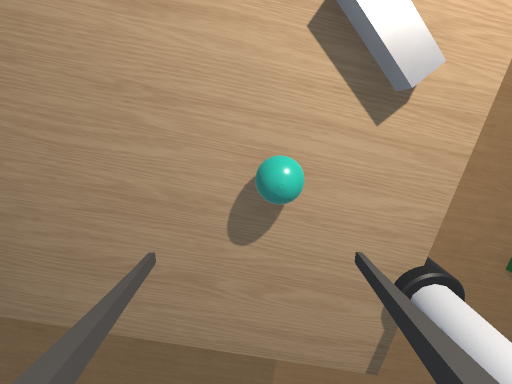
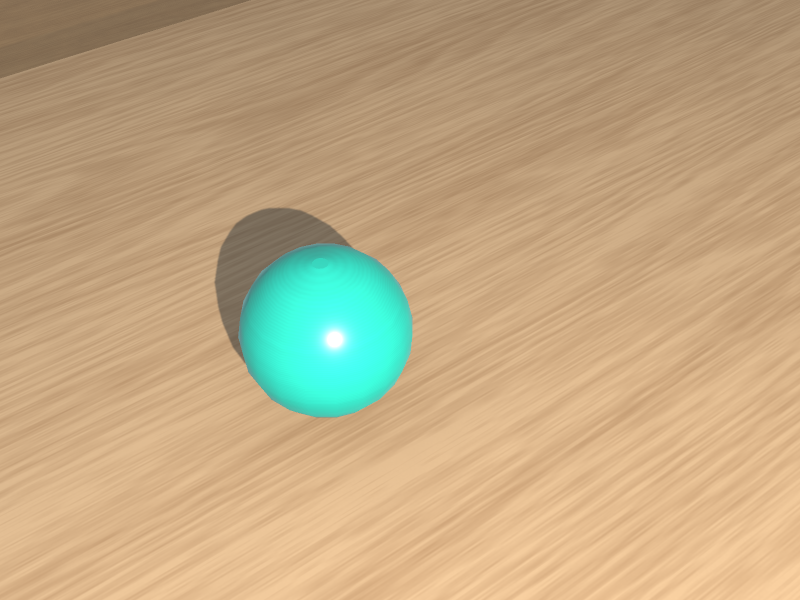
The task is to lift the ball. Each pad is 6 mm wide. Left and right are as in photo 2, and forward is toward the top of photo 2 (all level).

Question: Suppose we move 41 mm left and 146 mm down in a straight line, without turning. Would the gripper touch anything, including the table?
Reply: No.
